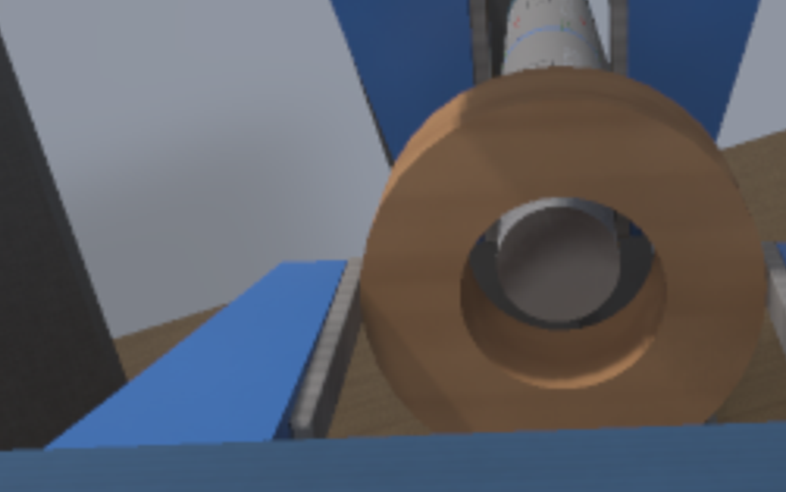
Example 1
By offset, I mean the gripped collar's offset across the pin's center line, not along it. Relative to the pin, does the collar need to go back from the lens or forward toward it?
Back from the lens, 3.5 mm.
